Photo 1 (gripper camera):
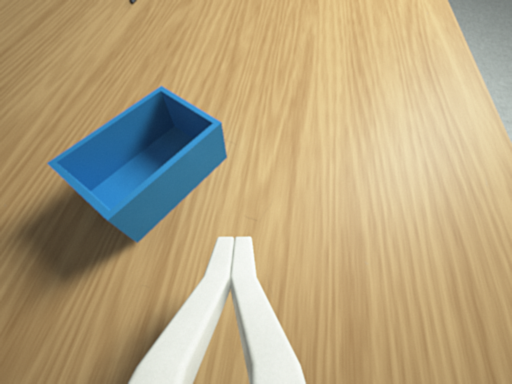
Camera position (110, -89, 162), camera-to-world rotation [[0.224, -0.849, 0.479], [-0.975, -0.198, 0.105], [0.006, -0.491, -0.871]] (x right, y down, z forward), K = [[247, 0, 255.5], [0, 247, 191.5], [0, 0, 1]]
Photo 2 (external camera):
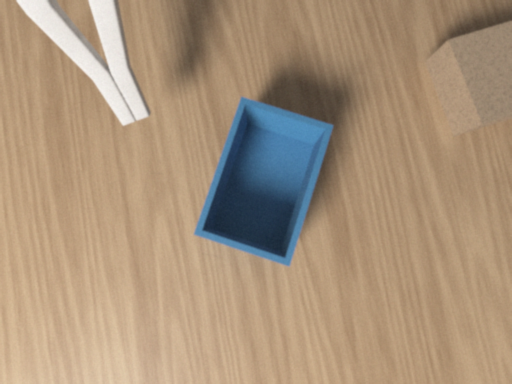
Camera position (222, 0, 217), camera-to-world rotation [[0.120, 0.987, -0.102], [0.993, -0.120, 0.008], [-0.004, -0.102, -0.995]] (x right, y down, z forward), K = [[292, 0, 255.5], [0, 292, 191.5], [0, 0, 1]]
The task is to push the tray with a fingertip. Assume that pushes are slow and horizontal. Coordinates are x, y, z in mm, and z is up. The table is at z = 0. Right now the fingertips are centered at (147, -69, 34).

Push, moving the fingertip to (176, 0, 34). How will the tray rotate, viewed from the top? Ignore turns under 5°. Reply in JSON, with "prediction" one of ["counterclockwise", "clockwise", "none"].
{"prediction": "clockwise"}
